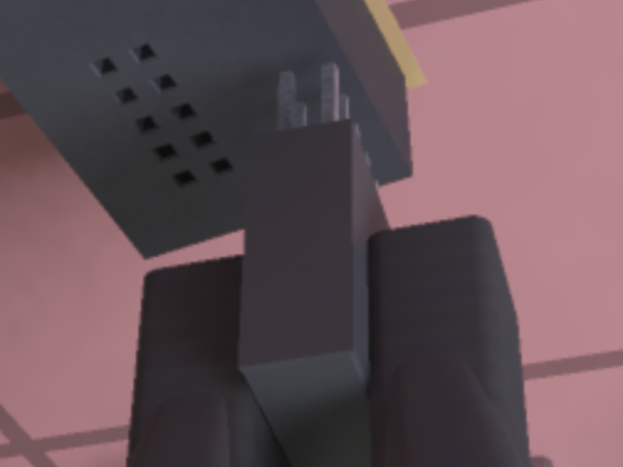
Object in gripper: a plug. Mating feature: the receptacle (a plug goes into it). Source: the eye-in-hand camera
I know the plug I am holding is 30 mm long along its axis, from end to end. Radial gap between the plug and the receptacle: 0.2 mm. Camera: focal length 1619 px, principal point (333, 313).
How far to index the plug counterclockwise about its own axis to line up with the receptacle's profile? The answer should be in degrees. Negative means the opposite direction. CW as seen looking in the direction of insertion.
+8.5

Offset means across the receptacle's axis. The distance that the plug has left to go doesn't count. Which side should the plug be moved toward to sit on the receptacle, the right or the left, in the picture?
left

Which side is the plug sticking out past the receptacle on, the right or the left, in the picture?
right

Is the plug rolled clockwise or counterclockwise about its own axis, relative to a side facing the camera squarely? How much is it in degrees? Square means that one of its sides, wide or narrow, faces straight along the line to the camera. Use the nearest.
14.6° counterclockwise

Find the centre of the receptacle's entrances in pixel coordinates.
(164, 119)

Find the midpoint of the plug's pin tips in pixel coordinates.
(331, 132)

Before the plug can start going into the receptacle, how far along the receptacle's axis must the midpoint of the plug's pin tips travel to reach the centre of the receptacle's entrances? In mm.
1.7 mm

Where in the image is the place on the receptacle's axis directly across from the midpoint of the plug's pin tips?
(164, 134)

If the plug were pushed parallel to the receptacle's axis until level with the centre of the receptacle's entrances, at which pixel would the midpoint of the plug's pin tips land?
(330, 117)
